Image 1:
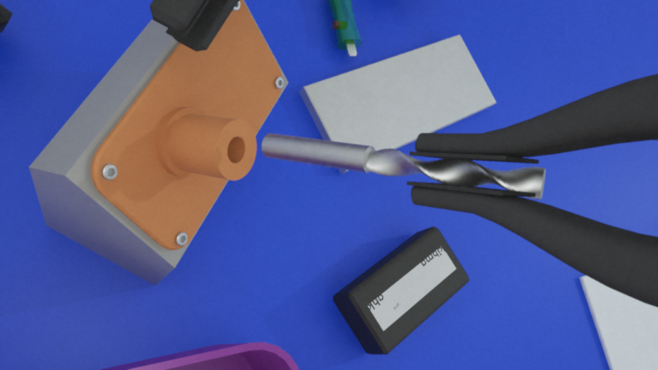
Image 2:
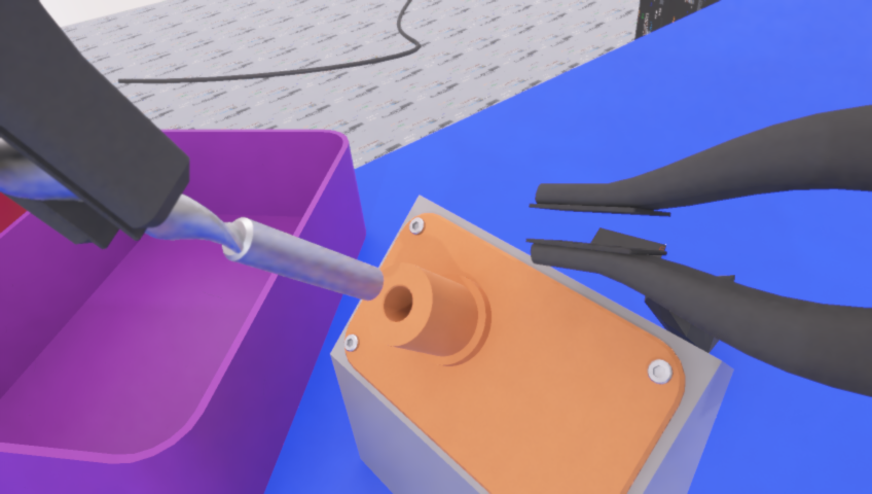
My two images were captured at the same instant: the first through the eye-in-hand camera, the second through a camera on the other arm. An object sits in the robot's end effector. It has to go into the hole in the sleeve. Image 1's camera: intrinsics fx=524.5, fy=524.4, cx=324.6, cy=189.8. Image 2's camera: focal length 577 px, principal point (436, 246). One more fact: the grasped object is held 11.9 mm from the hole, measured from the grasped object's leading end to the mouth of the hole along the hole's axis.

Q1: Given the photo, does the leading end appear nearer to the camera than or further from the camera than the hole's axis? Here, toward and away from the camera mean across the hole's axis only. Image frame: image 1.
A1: Nearer

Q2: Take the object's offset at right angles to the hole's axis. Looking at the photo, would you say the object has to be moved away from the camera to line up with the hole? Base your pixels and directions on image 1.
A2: Yes

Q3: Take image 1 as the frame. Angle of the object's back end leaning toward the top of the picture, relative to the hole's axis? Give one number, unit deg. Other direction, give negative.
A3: 0

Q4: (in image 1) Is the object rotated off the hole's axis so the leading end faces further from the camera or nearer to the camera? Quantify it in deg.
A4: 0°

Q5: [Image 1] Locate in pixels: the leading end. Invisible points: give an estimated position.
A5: (267, 145)

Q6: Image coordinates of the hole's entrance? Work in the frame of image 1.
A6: (237, 150)

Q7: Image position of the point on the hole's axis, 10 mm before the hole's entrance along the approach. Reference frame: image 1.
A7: (263, 154)

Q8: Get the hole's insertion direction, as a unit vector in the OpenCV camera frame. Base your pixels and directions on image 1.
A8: [-0.85, -0.16, 0.51]

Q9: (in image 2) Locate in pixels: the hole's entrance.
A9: (397, 303)

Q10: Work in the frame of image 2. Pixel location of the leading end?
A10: (372, 284)

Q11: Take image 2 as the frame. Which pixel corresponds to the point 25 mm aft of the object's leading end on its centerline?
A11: (274, 251)

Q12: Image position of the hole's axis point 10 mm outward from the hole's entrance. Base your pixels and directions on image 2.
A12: (367, 294)

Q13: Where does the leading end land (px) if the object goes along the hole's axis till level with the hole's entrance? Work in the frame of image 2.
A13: (407, 296)

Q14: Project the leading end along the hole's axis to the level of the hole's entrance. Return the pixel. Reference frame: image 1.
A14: (235, 140)
